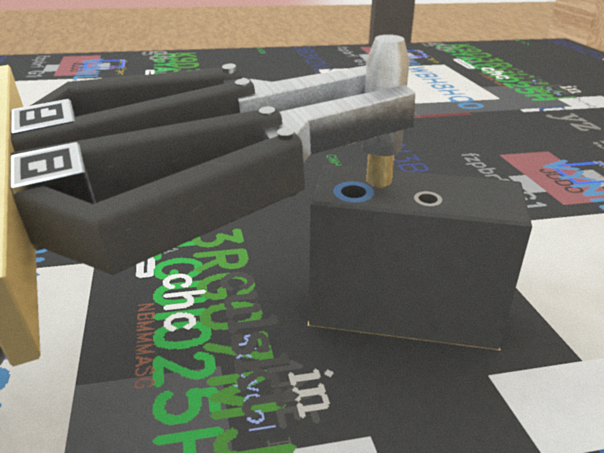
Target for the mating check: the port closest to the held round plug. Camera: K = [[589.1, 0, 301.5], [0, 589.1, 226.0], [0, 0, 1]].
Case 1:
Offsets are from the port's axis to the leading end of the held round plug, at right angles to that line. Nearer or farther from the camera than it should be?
farther
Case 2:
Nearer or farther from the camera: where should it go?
nearer
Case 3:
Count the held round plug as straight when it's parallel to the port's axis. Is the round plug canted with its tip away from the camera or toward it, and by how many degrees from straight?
Tip toward the camera, 2°
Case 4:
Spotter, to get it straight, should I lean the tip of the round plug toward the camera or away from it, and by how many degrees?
Away from the camera, 2°
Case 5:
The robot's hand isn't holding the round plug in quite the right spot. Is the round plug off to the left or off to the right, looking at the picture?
It's off to the right.
